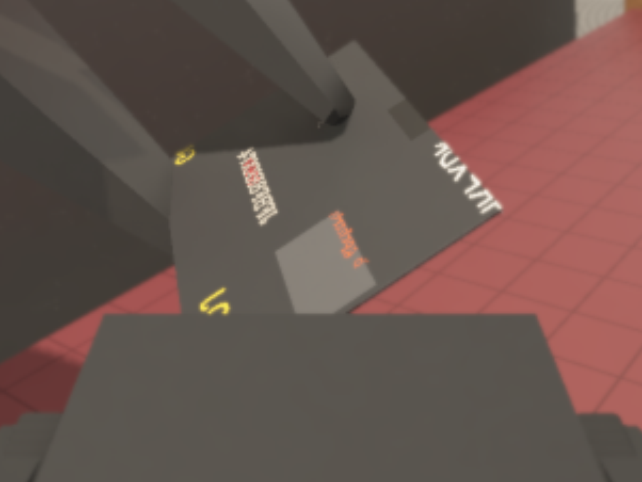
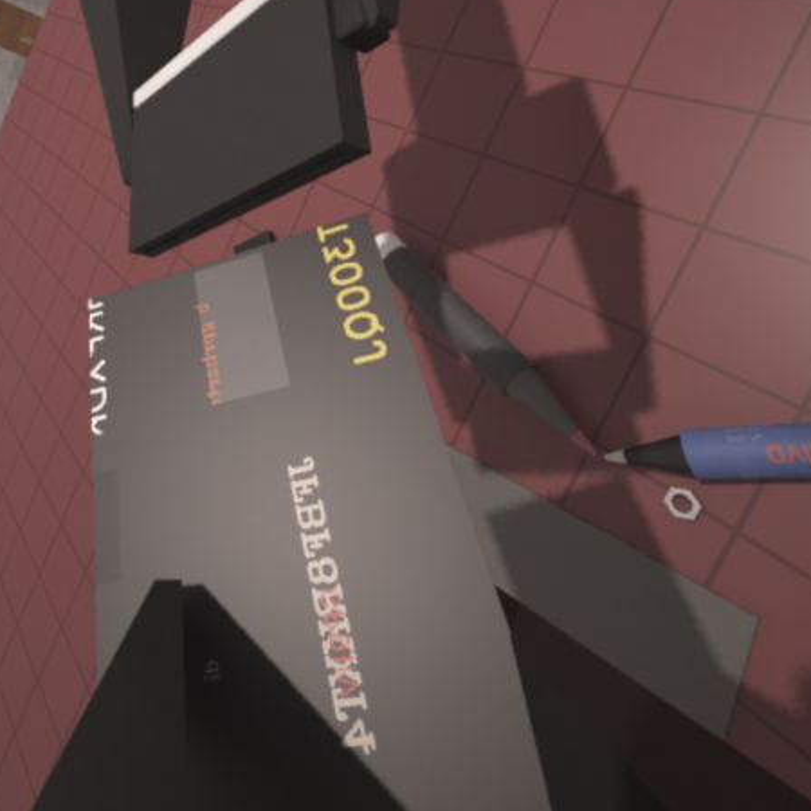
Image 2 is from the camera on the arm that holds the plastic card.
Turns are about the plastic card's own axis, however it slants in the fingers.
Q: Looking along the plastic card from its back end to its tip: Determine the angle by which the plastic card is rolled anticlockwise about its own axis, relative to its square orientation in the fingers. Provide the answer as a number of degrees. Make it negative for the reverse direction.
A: 25
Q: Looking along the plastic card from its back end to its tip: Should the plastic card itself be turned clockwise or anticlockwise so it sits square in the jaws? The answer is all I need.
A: clockwise
